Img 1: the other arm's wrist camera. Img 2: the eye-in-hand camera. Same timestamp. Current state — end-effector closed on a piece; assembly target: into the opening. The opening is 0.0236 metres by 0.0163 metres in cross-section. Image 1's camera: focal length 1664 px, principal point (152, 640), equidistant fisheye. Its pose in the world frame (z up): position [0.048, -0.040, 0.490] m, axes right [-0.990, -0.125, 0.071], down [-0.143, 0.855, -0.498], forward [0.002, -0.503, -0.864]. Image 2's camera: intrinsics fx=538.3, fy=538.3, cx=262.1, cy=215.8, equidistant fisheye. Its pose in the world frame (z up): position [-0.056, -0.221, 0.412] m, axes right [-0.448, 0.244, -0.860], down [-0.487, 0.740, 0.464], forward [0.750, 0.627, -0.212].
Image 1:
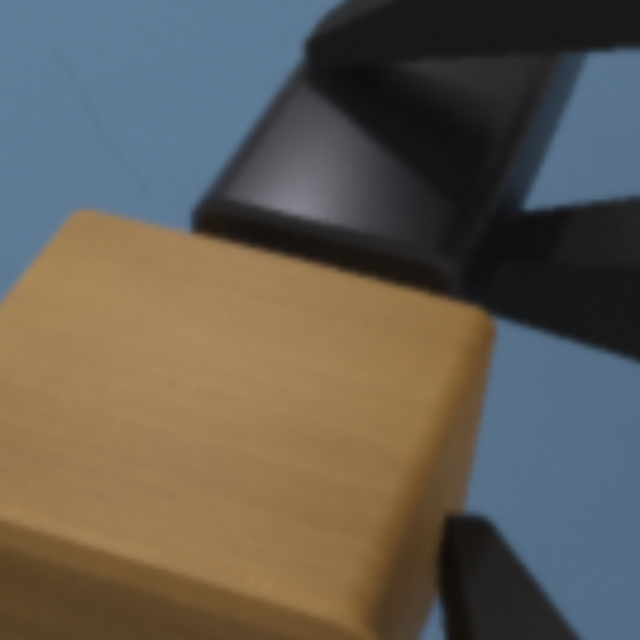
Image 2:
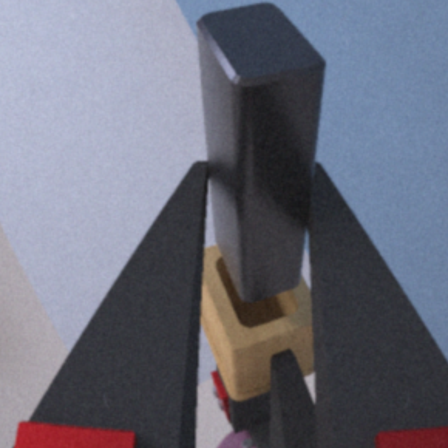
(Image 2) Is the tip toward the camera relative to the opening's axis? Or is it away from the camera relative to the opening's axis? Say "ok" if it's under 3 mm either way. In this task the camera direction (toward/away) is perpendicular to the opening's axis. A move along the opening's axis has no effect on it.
ok
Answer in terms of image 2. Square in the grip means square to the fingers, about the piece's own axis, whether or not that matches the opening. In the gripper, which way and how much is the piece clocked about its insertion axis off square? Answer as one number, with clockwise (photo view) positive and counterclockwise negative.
-22°
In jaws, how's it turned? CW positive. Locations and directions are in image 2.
-22°
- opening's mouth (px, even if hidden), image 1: (270, 386)
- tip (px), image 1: (317, 306)
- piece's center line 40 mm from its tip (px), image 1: (443, 79)
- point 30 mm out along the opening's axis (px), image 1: (385, 186)
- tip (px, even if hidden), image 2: (256, 260)
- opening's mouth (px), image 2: (255, 284)
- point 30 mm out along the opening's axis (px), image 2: (257, 211)
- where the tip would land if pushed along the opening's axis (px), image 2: (256, 283)
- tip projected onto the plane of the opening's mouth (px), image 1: (270, 387)
